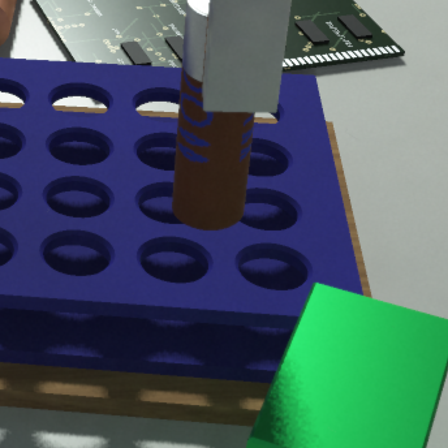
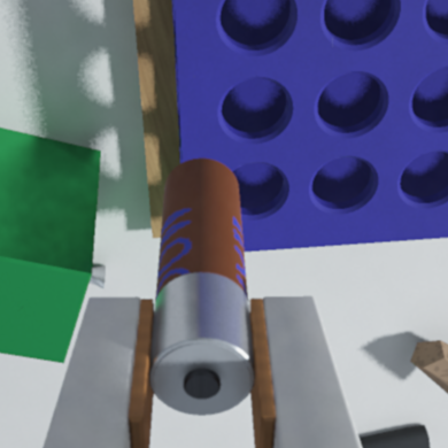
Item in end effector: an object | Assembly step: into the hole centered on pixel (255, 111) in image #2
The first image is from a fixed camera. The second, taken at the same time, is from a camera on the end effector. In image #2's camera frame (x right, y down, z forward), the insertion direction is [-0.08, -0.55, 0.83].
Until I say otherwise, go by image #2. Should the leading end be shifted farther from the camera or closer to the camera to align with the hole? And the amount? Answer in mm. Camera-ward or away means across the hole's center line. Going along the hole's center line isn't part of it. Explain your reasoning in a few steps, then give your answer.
Image #2: leading end at (201, 189), hole at (255, 111)
Image #1: leading end at (207, 208), hole at (174, 259)
Let g be the gap along the axis, d the offset away from image #2's camera, and s the offset to the right in image #2
s ≈ -14.1 mm
In image #2 it looks 11.4 mm out along the axis: 0.49 g + 0.87 d + 0.08 s = 11.4
In image #1 it looks 11.0 mm out along the axis: 0.79 g + 0.18 d + 0.58 s = 11.0
Solving: g = 24.1 mm, d = 0.8 mm
=> closer, 0.8 mm
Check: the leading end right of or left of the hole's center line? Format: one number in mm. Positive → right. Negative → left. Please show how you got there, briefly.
Leading end at (201, 189), hole at (255, 111)
Gap along the axis ≈ 24.0 mm
Pushed straight in, it lands at (193, 128)
Its miss has a component of 64.5 px left
Scale that way ≈ 4.56 px/mm
Offset = 64.5 / 4.56 = 14.1 mm
=> -14.1
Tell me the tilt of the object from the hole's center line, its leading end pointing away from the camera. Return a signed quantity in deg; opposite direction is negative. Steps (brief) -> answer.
Leading end at (201, 189)
50 mm back along its center line: (202, 380)
If it were straight, that would be at (229, 394)
The difference has a component of 18.3 px closer to the camera
At about 5.03 px/mm, that's 18.3 / 5.03 = 3.6 mm
Its rear end leans asin(3.6 / 50) = 4° that way, so its leading end points farther from the camera
=> 4
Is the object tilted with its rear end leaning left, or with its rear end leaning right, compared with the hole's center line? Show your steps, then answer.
Leading end at (201, 189)
50 mm back along its center line: (202, 380)
If it were straight, that would be at (229, 394)
The difference has a component of 22.6 px left
At about 7.39 px/mm, that's 22.6 / 7.39 = 3.1 mm
Its rear end leans asin(3.1 / 50) = 4° that way, so its leading end points right
=> left
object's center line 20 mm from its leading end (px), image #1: (214, 130)
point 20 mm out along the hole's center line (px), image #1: (185, 185)
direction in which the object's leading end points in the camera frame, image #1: [0.08, 0.76, 0.65]
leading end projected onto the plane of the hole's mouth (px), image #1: (193, 300)
